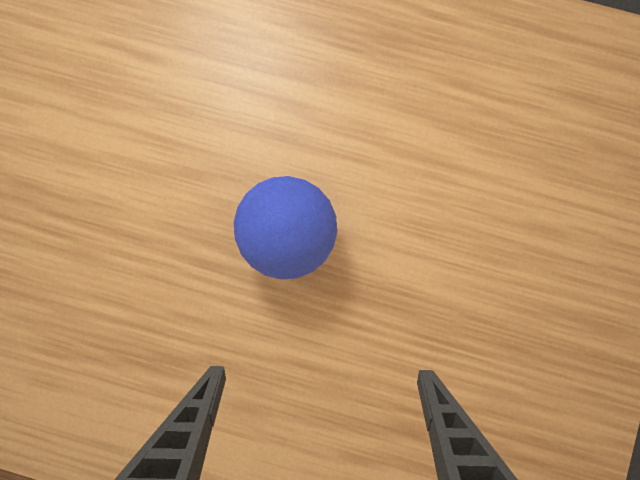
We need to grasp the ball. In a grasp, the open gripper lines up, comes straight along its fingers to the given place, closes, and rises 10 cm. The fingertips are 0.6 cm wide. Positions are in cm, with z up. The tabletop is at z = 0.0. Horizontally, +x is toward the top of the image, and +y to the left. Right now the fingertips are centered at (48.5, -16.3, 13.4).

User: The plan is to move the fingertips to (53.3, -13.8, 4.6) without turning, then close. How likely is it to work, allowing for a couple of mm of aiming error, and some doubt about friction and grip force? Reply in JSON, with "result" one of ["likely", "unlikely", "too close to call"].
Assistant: {"result": "too close to call"}

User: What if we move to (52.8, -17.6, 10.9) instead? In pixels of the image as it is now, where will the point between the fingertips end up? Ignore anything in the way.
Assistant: (355, 248)

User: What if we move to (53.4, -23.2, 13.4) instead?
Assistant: (527, 227)
